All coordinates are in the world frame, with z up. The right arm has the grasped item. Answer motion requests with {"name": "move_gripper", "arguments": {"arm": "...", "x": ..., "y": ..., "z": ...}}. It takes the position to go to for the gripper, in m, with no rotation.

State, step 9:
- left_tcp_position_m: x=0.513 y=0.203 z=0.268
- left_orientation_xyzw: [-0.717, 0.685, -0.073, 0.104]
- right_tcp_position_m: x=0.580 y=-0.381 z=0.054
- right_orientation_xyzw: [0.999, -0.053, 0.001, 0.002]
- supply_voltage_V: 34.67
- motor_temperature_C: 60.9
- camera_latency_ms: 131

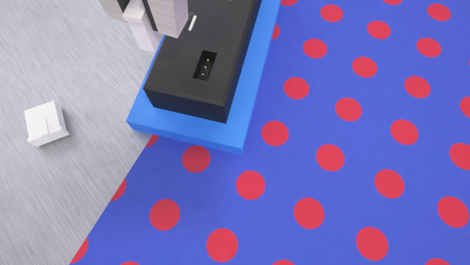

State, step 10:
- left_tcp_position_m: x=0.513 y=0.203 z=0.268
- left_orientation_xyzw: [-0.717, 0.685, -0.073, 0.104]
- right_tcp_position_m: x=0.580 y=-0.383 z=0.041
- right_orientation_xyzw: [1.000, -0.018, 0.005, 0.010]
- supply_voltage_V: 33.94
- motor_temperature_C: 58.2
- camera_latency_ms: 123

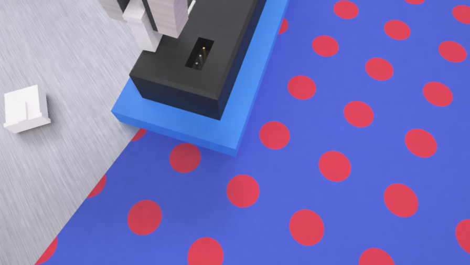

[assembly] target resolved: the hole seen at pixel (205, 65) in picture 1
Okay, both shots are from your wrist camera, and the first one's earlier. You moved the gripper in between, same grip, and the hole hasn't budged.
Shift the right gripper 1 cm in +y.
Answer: {"name": "move_gripper", "arguments": {"arm": "right", "x": 0.580, "y": -0.373, "z": 0.041}}
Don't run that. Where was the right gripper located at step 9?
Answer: x=0.580 y=-0.381 z=0.054
